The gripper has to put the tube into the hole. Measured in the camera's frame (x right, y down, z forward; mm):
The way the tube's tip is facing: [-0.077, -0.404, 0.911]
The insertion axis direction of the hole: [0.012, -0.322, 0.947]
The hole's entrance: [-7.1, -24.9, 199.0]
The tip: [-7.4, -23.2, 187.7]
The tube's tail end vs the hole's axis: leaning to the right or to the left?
Right
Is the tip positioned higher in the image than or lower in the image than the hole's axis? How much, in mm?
Higher, 2.0 mm
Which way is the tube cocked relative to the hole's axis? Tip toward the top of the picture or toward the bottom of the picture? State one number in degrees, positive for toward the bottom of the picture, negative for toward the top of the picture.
-5
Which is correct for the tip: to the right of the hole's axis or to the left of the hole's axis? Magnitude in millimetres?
Left, 0.1 mm
